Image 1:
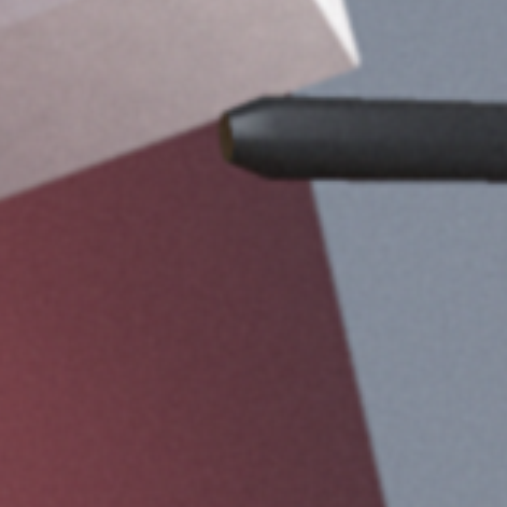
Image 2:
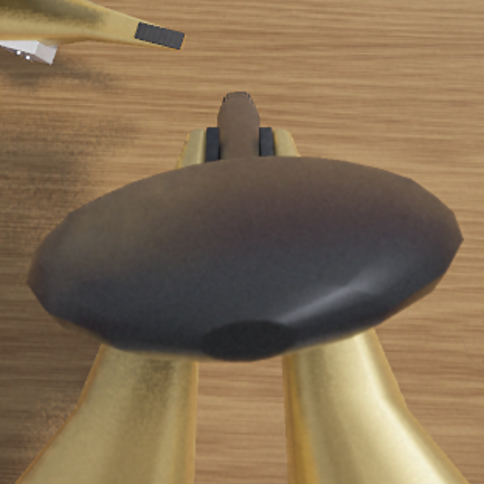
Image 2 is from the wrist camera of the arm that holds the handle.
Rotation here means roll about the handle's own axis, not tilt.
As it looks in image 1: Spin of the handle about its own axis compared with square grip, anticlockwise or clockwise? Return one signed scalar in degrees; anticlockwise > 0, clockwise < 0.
-6
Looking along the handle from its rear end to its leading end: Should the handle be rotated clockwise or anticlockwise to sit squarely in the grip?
clockwise
